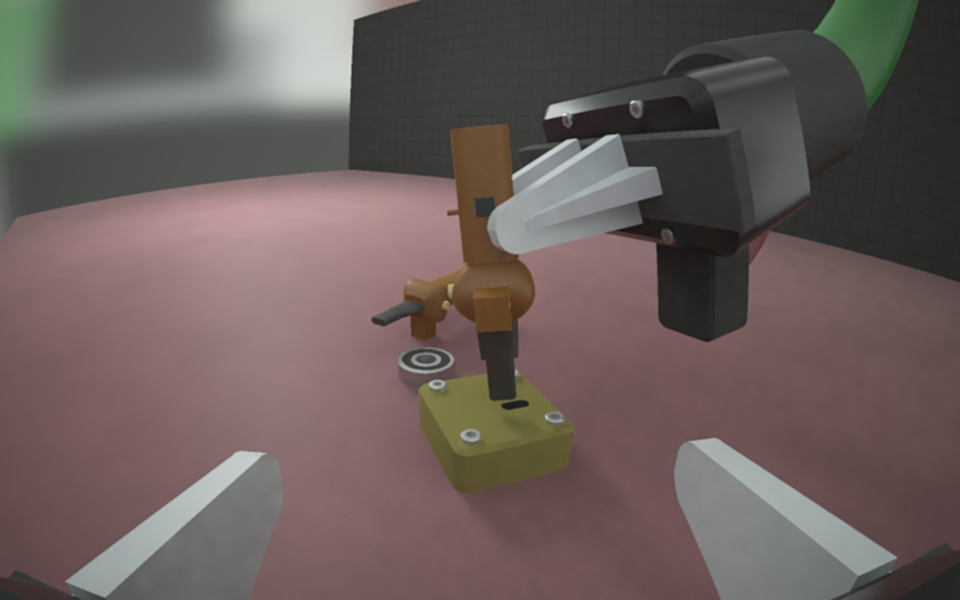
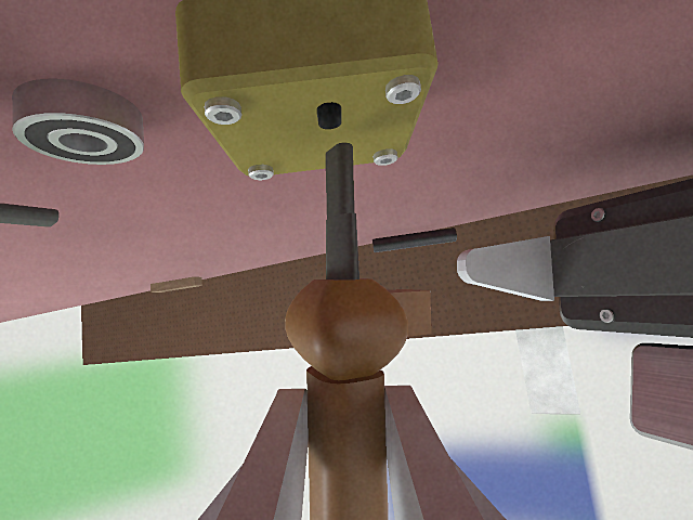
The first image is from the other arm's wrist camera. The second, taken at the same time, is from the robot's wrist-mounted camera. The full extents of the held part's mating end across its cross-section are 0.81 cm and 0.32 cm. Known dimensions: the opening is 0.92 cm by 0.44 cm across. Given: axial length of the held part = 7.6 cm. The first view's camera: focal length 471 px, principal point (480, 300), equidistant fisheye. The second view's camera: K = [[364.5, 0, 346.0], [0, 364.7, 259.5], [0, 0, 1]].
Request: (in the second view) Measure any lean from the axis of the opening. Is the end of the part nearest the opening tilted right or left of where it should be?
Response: right
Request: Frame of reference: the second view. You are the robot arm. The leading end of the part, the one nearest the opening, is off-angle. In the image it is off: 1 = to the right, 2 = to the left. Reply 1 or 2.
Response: 1
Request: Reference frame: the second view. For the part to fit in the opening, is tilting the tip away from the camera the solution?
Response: Yes
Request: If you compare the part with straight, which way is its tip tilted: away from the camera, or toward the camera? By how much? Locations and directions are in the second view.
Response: Toward the camera, 6 degrees
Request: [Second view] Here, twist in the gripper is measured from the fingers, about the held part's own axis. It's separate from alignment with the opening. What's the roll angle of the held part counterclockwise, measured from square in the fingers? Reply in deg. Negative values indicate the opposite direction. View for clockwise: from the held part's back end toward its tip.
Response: -26
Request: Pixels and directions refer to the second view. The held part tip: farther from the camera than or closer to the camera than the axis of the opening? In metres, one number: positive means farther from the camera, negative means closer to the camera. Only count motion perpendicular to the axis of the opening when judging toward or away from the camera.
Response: +0.005
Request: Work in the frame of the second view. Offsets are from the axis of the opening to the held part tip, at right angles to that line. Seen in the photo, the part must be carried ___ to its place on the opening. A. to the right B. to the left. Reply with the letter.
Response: B
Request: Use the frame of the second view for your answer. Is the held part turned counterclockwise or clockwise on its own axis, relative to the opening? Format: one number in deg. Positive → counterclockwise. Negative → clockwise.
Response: -26
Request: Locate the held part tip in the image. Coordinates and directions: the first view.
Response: (503, 397)
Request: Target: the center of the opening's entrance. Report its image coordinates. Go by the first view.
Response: (515, 404)
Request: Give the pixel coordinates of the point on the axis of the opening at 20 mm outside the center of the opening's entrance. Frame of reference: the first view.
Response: (520, 345)
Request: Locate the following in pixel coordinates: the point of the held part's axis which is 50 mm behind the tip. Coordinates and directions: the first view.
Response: (488, 228)
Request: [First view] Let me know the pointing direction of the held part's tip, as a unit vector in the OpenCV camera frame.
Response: [0.09, 0.96, 0.28]
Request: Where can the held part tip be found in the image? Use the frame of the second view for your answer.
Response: (338, 149)
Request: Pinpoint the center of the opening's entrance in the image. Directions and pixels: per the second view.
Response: (329, 116)
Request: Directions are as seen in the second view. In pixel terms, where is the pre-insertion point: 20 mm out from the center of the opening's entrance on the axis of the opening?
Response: (343, 225)
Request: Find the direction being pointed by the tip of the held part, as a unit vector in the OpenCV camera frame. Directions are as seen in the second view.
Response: [-0.03, -1.00, 0.03]
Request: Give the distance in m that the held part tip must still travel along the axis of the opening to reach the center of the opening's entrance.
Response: 0.004 m
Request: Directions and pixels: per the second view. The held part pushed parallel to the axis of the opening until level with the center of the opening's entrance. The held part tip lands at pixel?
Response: (336, 129)
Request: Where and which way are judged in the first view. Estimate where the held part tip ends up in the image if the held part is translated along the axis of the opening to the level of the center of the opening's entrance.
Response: (502, 409)
